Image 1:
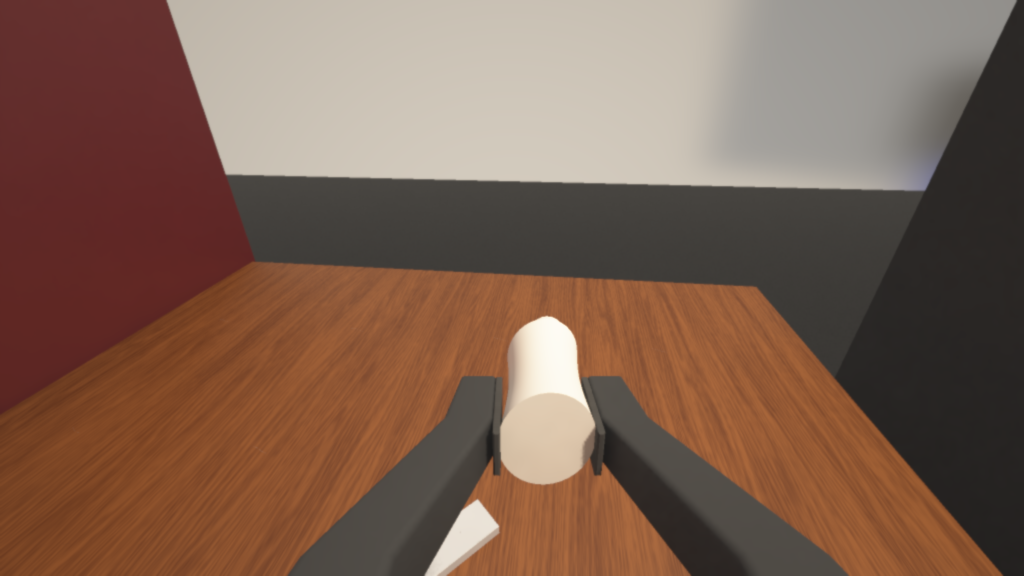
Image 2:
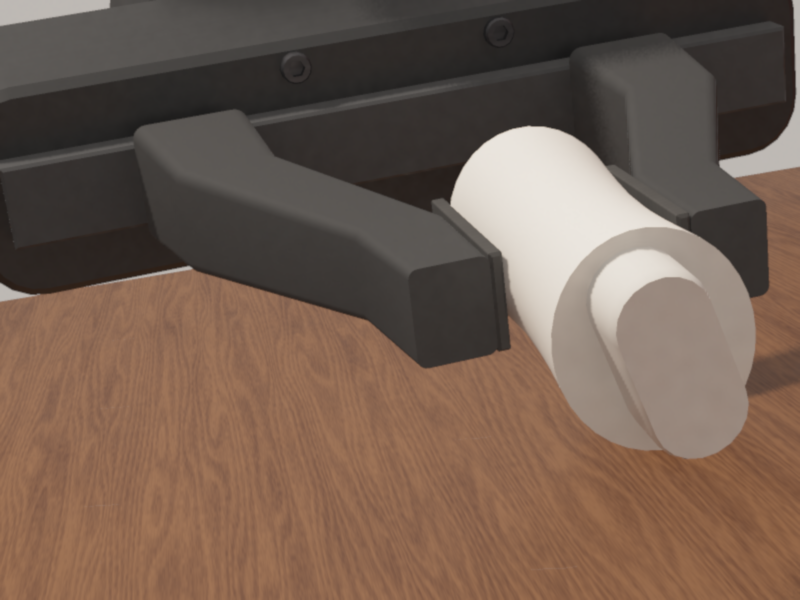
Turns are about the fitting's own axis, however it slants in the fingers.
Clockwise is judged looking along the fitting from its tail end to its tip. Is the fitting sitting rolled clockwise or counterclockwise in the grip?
Clockwise
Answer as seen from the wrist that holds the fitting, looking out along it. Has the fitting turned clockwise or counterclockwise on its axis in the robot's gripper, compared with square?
Clockwise
